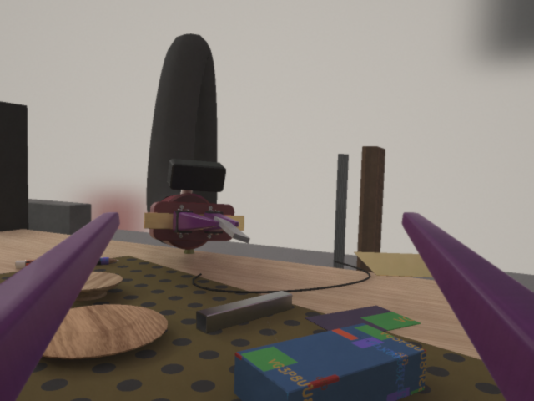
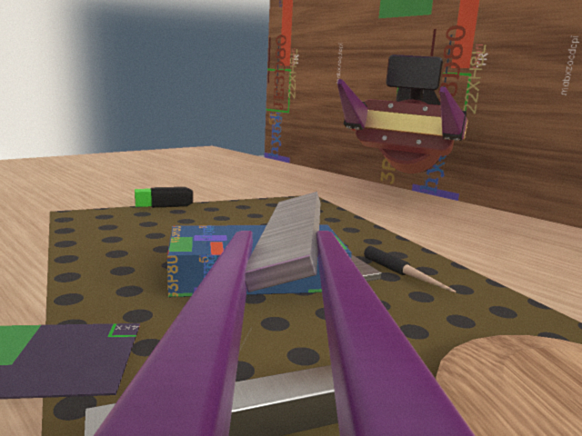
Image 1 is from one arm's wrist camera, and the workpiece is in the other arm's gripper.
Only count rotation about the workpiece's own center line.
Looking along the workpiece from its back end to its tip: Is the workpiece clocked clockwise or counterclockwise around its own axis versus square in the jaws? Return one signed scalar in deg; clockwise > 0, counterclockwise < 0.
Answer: -17
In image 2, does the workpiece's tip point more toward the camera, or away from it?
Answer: Away
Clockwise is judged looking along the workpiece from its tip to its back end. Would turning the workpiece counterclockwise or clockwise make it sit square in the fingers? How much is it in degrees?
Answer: Counterclockwise, 17 degrees
